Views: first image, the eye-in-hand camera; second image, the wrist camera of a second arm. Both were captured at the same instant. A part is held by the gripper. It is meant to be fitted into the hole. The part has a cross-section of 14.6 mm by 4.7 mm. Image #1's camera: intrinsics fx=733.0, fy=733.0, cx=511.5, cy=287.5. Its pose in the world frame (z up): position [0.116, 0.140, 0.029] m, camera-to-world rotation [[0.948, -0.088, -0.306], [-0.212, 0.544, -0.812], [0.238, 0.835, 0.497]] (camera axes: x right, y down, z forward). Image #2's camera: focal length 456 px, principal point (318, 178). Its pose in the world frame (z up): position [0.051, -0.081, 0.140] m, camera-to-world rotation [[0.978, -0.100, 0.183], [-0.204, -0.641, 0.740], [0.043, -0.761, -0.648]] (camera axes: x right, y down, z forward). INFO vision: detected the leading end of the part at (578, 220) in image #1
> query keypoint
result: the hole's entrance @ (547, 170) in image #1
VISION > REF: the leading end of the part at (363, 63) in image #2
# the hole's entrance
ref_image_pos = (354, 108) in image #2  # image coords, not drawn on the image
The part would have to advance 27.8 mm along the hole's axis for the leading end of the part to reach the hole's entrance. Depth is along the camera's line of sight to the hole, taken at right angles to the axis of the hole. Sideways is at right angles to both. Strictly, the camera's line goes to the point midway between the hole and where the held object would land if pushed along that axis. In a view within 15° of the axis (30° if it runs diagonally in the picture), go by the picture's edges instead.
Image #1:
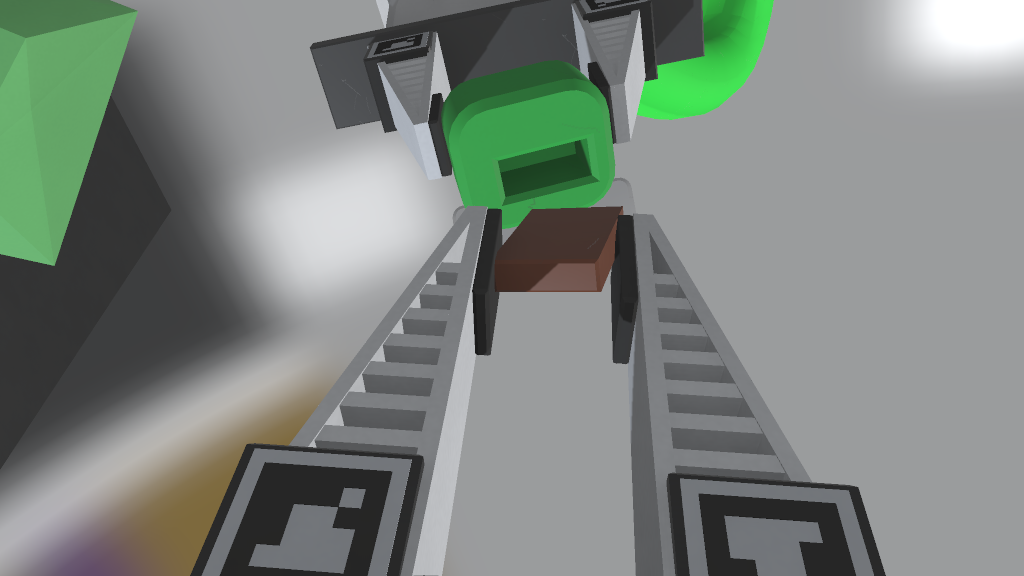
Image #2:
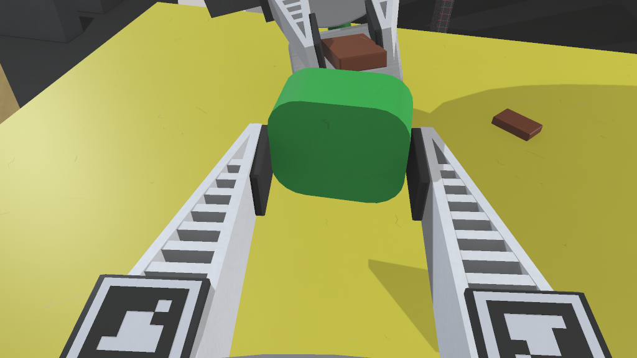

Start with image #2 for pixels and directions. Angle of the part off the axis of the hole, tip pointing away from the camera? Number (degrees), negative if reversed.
-15
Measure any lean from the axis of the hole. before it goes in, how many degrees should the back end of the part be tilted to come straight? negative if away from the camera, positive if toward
+15°
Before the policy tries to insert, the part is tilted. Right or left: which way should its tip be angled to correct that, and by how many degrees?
Left, 23 degrees
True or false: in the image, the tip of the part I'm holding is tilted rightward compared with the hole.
True
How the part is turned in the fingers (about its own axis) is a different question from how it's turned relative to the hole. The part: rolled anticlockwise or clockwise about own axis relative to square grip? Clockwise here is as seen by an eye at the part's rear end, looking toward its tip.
Anticlockwise
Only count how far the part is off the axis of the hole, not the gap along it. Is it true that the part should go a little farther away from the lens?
No
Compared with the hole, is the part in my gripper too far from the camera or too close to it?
It's too far from the camera.
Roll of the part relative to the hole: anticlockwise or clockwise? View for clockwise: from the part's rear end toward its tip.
Clockwise
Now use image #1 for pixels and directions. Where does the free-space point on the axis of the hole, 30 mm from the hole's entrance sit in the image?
(589, 239)
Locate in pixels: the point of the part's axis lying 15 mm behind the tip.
(557, 255)
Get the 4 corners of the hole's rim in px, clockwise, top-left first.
(498, 162), (588, 140), (593, 177), (506, 199)
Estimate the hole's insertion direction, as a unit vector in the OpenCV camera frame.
[-0.18, -0.50, 0.85]
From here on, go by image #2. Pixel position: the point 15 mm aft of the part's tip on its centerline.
(348, 49)
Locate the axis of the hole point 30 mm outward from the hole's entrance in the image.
(368, 52)
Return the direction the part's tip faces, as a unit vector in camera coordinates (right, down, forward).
[0.24, 0.51, -0.83]
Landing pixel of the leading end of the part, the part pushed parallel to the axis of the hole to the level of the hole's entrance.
(350, 116)
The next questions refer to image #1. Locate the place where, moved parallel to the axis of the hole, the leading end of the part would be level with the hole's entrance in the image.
(540, 159)
